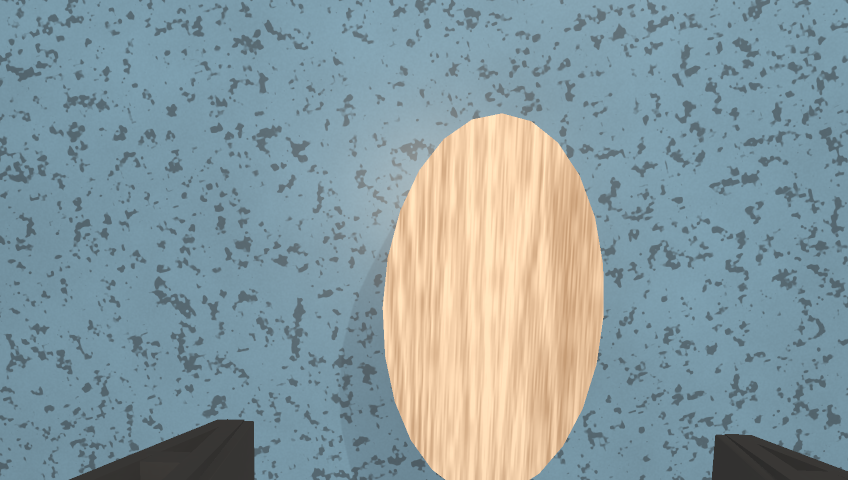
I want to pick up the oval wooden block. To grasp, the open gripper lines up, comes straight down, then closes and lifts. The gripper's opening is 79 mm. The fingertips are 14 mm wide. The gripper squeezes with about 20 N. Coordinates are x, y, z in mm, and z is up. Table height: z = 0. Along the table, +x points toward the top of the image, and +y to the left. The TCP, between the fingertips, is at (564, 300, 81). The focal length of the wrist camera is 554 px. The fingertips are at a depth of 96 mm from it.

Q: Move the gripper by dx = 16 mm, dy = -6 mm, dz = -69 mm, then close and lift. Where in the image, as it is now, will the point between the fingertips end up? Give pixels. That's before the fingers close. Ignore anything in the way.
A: (482, 292)

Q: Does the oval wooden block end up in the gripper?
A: Yes.
